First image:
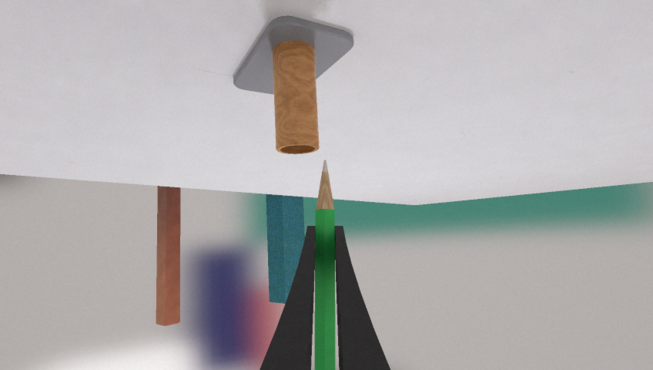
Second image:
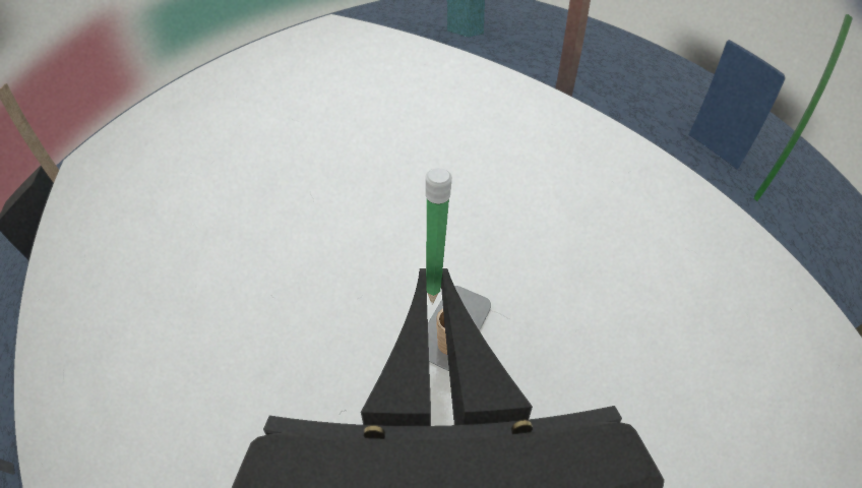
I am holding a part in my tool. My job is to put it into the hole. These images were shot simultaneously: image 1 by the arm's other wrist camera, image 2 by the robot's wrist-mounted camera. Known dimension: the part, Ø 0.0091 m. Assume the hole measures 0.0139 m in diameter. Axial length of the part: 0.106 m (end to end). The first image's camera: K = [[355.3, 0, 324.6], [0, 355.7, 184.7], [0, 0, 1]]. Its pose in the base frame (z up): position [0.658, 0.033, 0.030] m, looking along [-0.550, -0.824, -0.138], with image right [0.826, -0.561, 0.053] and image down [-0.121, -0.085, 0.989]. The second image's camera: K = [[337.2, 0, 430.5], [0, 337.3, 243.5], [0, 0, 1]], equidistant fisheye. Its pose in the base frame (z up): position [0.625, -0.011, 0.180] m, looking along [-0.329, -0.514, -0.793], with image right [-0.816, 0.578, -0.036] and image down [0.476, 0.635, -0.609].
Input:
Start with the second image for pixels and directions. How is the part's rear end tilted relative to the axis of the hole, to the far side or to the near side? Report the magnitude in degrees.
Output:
near side, 3.5°
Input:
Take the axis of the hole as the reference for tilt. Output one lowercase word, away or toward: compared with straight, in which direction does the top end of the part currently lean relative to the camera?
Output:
toward
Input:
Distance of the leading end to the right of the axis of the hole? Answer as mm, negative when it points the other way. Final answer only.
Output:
-11.0
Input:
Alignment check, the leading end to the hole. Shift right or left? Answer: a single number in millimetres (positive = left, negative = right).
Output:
-11.0
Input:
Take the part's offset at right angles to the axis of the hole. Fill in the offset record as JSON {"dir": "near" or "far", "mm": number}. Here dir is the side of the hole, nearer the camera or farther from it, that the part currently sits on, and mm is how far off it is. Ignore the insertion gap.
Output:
{"dir": "far", "mm": 8.7}
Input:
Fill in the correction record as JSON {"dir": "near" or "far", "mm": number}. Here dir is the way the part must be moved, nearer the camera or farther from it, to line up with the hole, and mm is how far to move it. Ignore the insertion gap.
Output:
{"dir": "near", "mm": 8.7}
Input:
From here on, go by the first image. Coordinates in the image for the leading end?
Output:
(325, 160)
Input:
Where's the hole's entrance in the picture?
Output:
(297, 149)
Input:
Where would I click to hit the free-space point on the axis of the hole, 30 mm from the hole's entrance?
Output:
(301, 224)
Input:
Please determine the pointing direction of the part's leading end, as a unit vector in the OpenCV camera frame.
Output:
[0.00, -0.98, 0.20]
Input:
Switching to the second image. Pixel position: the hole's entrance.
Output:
(450, 318)
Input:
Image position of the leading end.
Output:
(432, 304)
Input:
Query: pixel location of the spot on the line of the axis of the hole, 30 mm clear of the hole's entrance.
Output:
(451, 294)
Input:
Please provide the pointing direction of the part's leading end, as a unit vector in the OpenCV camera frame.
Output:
[-0.02, 0.56, 0.83]
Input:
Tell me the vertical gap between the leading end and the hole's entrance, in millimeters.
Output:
2.9 mm
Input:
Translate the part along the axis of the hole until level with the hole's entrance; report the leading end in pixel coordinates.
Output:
(432, 306)
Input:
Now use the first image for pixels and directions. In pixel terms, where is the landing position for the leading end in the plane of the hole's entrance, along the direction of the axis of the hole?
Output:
(324, 153)
